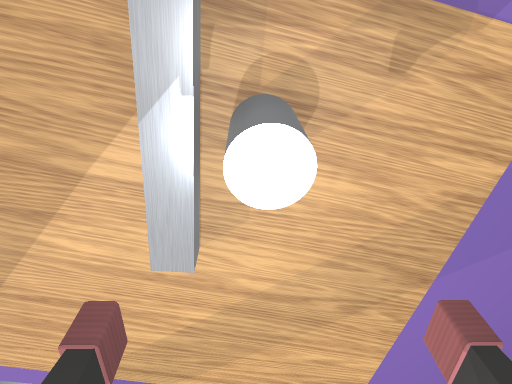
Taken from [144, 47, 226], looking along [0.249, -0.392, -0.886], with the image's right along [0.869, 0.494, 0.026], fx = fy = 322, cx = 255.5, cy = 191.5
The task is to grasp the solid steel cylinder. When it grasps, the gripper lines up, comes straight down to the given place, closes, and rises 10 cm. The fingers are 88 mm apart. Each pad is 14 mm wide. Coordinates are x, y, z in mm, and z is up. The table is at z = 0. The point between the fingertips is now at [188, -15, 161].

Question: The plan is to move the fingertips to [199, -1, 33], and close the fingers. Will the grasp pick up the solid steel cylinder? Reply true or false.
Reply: true

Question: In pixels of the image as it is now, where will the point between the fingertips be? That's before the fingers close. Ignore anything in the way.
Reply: [286, 145]

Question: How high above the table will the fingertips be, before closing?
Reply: 33 mm
